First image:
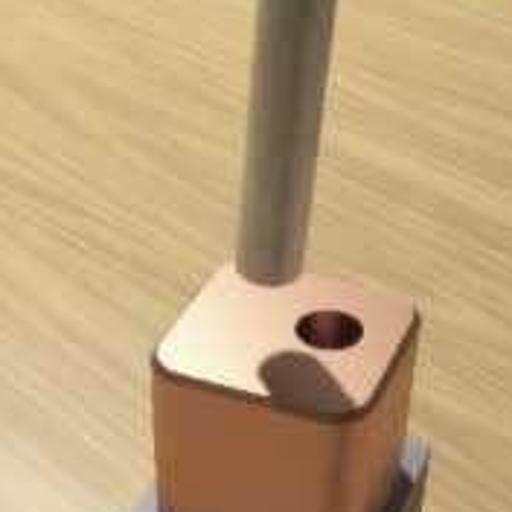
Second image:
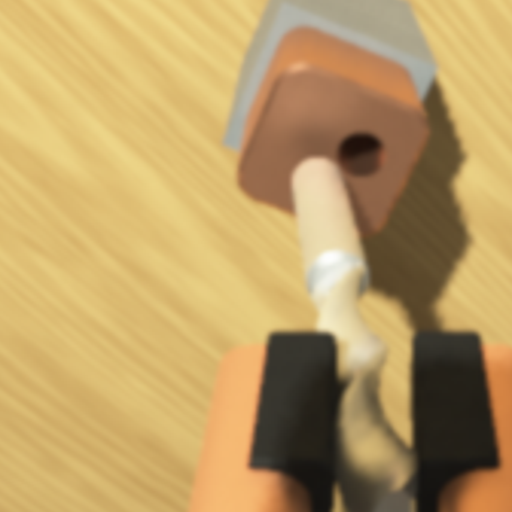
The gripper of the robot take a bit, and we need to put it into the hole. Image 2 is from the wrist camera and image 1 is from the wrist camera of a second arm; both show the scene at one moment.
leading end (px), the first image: (268, 273)
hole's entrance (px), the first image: (329, 329)
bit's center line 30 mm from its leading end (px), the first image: (288, 76)
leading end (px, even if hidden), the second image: (316, 179)
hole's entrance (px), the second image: (361, 154)
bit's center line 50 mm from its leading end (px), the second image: (339, 290)
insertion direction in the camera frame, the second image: [-0.06, -0.44, 0.89]
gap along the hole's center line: 11.1 mm
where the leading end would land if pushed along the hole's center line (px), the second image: (316, 159)
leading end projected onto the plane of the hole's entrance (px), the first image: (266, 333)
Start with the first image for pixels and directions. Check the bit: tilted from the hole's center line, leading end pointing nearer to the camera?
yes
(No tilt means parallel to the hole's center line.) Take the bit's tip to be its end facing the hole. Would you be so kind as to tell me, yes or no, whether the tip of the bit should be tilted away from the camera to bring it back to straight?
Yes
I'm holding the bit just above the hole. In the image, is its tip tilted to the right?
No
